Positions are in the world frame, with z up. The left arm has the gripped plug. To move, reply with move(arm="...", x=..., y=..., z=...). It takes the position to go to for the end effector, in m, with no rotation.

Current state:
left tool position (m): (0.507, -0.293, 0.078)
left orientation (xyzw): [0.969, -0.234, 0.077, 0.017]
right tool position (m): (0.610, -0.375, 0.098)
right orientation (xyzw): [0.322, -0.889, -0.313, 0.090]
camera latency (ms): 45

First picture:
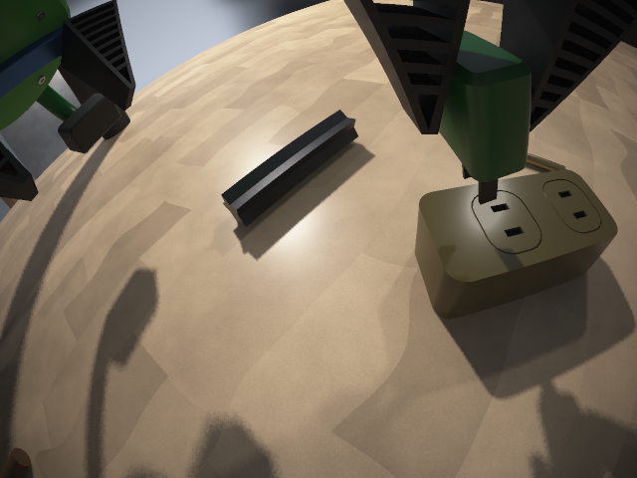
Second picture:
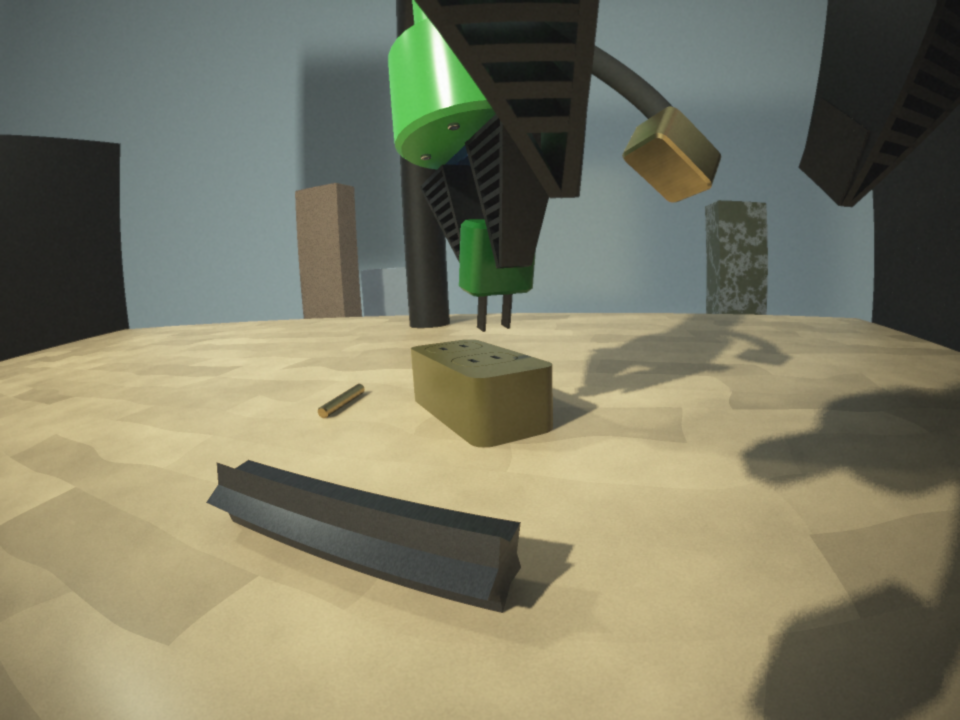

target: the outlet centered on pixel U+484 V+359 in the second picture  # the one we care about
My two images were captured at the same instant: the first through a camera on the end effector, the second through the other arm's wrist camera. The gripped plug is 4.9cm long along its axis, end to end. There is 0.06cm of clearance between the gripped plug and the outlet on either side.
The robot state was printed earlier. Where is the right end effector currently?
(0.610, -0.375, 0.098)

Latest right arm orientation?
[0.322, -0.889, -0.313, 0.090]

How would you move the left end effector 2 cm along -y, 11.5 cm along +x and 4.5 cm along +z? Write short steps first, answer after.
Now at (0.507, -0.293, 0.078)
Move by (0.115, -0.020, 0.045)
x: 0.507 + 0.115 = 0.622
y: -0.293 - 0.020 = -0.313
z: 0.078 + 0.045 = 0.123
Final answer: move(arm="left", x=0.622, y=-0.313, z=0.123)
